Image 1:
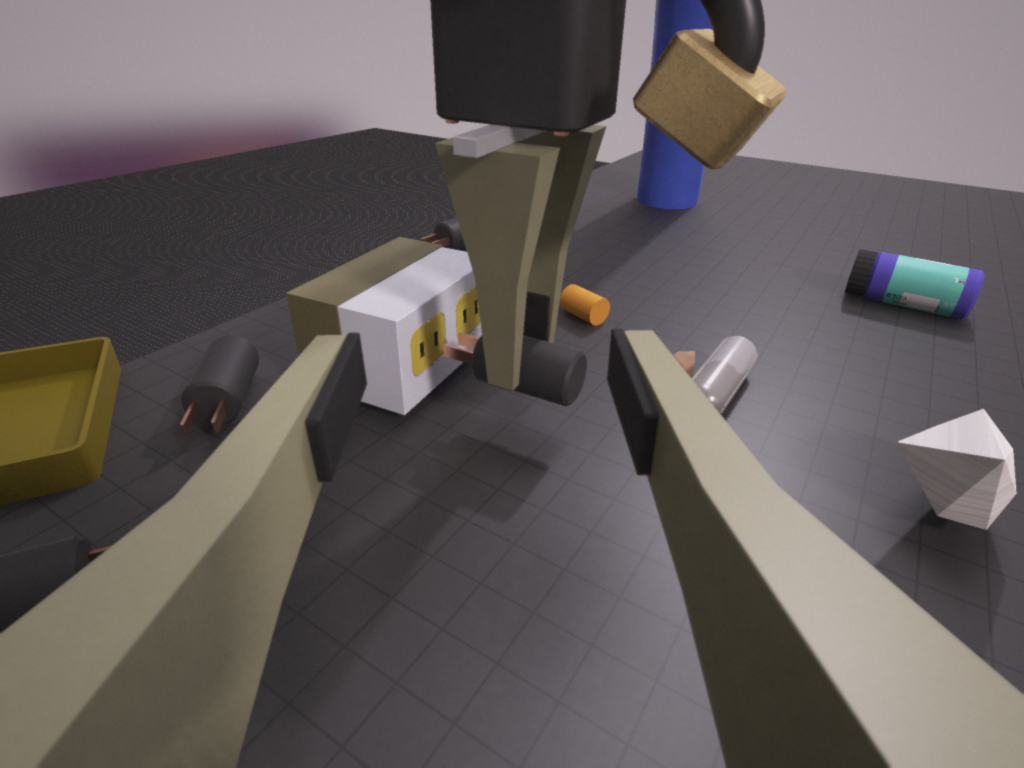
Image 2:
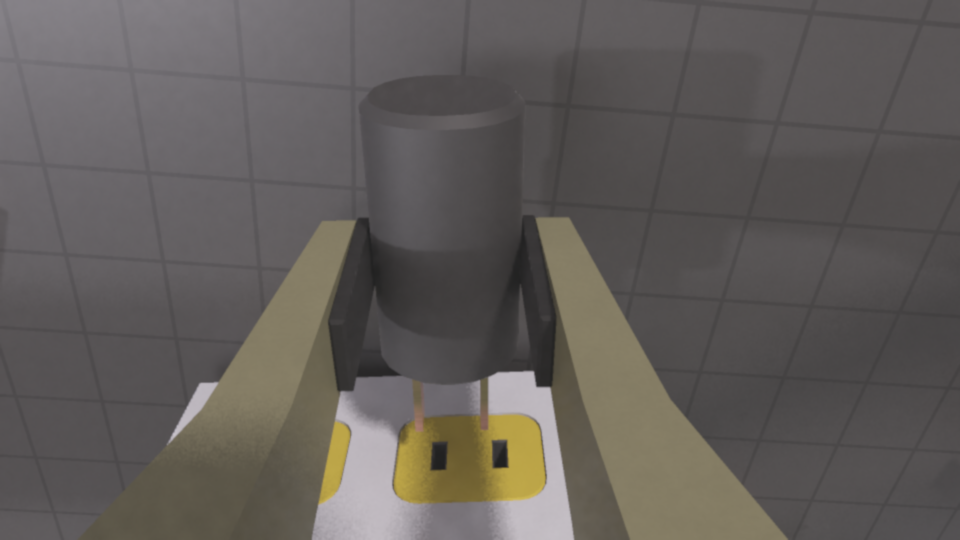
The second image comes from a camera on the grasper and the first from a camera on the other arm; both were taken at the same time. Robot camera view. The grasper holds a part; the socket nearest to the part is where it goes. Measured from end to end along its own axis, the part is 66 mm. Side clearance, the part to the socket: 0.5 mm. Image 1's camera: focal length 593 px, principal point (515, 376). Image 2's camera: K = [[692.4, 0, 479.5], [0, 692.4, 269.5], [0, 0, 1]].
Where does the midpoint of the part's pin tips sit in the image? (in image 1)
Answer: (451, 344)
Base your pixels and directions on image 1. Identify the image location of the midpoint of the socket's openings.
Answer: (429, 344)
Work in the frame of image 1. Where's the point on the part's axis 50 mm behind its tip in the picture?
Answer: (544, 370)
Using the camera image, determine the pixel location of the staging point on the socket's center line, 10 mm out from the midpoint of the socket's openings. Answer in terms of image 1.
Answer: (446, 348)
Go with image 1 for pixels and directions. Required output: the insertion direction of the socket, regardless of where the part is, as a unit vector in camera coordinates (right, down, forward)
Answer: [-0.90, -0.24, 0.36]
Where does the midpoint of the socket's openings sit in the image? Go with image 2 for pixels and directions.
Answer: (469, 454)
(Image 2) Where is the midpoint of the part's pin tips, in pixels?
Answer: (452, 421)
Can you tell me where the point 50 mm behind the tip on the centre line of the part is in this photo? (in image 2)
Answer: (445, 189)
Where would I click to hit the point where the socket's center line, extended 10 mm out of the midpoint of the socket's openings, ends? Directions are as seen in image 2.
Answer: (467, 418)
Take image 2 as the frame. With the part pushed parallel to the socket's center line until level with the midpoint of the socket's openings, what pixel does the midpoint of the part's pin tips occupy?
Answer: (455, 460)
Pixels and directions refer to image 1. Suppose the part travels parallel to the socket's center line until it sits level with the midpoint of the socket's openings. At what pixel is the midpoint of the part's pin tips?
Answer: (432, 339)
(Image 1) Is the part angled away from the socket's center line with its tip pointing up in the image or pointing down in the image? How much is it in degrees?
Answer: Up, 1 degree
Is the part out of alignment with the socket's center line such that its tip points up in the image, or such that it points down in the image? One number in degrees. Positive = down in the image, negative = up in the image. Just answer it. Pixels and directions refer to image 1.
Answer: -1
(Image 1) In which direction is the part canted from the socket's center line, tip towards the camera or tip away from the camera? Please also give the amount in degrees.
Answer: Away, 2 degrees
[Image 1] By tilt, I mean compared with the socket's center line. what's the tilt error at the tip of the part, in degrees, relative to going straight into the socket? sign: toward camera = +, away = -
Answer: -2°
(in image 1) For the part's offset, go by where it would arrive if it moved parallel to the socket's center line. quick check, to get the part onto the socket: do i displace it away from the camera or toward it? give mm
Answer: toward the camera, 1.7 mm
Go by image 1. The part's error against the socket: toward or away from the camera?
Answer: Away
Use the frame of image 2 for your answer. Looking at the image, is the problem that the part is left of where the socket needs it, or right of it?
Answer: It's left of it.
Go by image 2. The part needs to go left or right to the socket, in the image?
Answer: Right
